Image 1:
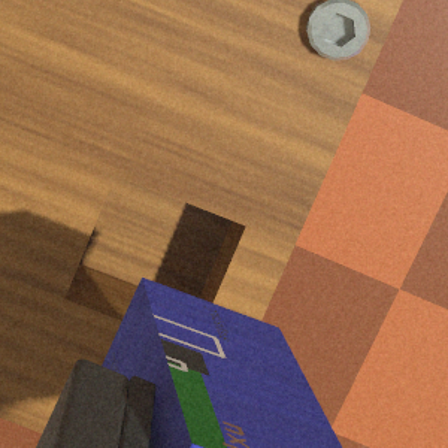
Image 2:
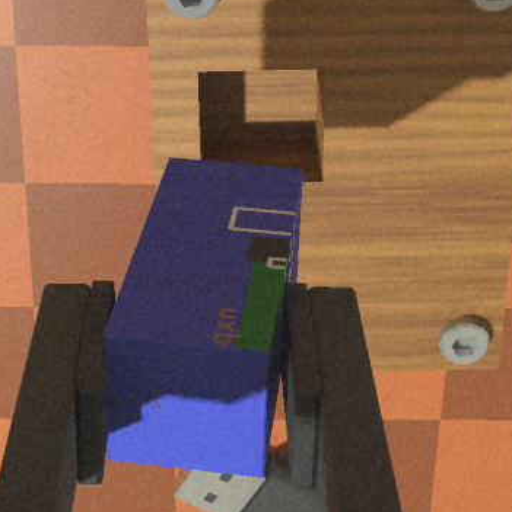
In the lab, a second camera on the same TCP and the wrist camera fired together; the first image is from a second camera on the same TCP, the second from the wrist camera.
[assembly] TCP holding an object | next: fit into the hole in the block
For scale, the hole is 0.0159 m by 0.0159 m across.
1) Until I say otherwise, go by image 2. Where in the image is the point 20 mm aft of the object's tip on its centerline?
[206, 327]

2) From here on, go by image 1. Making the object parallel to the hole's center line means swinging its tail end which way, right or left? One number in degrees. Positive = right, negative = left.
-9

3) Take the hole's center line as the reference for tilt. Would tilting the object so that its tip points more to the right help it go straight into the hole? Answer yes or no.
yes

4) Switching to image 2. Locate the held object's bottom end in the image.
[234, 219]

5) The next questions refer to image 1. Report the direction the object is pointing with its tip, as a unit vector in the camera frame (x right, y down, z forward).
[-0.17, -0.19, 0.97]

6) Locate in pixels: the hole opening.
[155, 262]

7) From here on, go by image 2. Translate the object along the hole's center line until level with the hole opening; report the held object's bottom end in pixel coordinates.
[231, 126]

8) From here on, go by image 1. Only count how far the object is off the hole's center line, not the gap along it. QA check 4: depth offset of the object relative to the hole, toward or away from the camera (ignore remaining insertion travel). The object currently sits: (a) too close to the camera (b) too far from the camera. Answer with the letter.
b

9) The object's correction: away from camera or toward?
Toward the camera.

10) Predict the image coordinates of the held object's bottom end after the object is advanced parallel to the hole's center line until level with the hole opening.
[185, 277]

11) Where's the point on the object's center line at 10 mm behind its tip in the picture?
[196, 418]

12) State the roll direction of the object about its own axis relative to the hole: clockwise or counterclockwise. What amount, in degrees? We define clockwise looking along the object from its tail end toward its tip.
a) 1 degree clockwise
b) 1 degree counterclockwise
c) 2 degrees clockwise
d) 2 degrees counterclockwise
c

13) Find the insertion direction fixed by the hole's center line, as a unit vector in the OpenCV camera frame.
[-0.01, -0.18, 0.98]

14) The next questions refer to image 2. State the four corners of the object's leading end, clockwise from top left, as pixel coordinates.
[169, 156], [303, 167], [297, 279], [170, 266]

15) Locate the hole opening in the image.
[261, 128]

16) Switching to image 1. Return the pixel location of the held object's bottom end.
[180, 369]

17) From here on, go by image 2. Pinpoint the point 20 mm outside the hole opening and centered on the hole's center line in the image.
[268, 201]

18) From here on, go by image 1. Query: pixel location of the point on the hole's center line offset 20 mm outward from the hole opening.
[145, 332]

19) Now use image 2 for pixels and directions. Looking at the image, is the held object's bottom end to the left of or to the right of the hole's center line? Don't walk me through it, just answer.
left

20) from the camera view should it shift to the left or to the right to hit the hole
to the right
